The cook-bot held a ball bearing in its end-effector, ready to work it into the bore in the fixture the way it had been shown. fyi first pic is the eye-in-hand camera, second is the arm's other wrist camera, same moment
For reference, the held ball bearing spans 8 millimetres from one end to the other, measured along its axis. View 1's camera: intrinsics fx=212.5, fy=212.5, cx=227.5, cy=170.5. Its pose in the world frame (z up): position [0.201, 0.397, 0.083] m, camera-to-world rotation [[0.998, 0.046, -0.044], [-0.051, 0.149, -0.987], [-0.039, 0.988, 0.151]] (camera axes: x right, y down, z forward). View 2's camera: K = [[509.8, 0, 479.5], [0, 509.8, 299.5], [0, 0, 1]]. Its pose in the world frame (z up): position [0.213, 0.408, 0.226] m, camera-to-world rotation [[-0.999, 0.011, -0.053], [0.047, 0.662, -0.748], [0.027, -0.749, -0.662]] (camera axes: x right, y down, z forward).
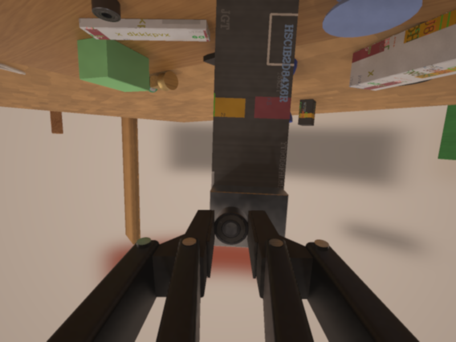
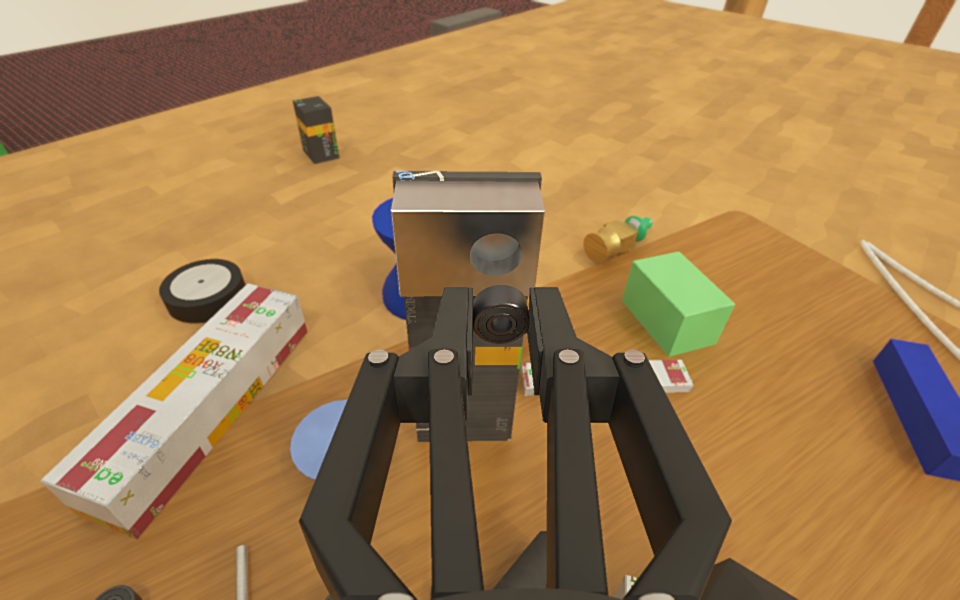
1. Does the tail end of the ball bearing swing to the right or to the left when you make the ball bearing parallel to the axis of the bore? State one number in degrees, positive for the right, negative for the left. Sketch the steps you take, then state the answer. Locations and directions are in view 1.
Leading end at [231, 222]
10 mm back along its center line: [230, 230]
If it were straight, that would be at [230, 230]
The difference has a component of 0.0 px to the left
At about 2.2 px/mm, that's 0.0 / 2.2 = 0.0 mm
Its tail end leans asin(0.0 / 10) = 0° that way
Answer: 0

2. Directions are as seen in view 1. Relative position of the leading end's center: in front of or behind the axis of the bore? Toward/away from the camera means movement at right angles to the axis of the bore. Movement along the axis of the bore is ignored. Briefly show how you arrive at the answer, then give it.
View 1: leading end at [231, 222], bore at [232, 221]
View 2: leading end at [499, 305], bore at [496, 255]
Let g be the gap along the axis, d the offset away from view 1's camera, and s the offset to the right in view 1
s ≈ -0.5 mm
In view 1 it looks 0.5 mm out along the axis: 0.37 g + 0.93 d = 0.5
In view 2 it looks 15.0 mm out along the axis: 0.6 g - 0.79 d - 0.11 s = 15.0
Solving: g = 16.8 mm, d = -6.2 mm
Answer: in front
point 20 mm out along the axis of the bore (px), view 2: [500, 297]
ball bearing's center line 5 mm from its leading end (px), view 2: [500, 317]
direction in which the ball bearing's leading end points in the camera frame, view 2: [-0.03, -0.66, 0.75]
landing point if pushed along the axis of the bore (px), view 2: [496, 270]
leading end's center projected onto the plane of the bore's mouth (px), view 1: [232, 210]

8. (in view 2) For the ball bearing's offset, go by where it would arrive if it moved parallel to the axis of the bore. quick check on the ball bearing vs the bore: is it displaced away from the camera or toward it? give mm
away from the camera, 6.2 mm

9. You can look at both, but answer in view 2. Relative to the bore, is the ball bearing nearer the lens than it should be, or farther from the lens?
Farther
